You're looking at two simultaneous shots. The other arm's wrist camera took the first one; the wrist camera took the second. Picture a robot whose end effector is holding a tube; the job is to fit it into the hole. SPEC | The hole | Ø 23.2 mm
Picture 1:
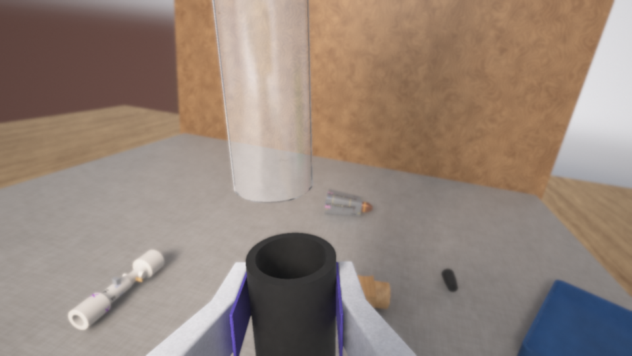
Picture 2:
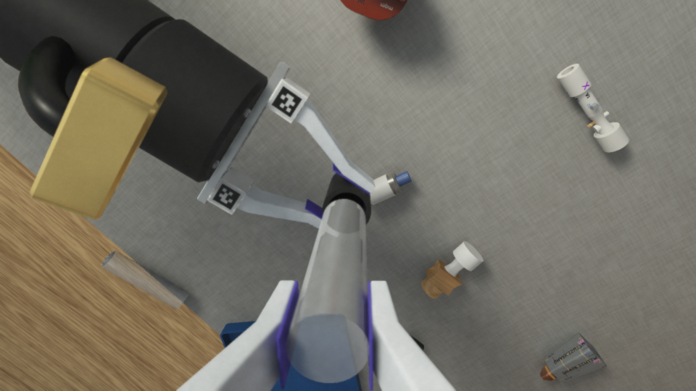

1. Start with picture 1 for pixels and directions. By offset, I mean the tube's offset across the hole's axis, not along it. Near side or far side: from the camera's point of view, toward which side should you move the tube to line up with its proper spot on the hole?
Far side

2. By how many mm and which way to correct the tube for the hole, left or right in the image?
4.0 mm right

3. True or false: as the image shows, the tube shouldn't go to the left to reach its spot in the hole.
True

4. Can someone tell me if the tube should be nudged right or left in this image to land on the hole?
It should be nudged right.
